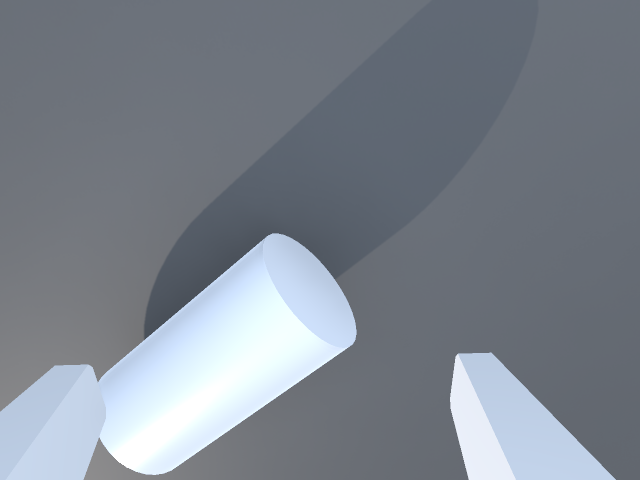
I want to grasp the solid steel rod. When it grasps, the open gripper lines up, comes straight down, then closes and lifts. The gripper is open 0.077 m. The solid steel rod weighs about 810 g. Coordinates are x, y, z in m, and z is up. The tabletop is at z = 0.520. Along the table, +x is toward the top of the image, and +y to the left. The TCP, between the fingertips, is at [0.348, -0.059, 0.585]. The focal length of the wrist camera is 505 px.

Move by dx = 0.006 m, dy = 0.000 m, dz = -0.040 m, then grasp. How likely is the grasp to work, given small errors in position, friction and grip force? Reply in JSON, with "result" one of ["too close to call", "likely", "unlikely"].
{"result": "unlikely"}

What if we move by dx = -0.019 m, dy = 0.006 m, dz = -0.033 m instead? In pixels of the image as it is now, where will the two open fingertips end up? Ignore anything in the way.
[134, 352] and [396, 345]

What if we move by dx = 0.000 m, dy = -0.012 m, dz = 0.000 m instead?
[156, 387] and [509, 377]

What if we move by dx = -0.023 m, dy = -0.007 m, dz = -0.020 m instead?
[170, 393] and [450, 384]
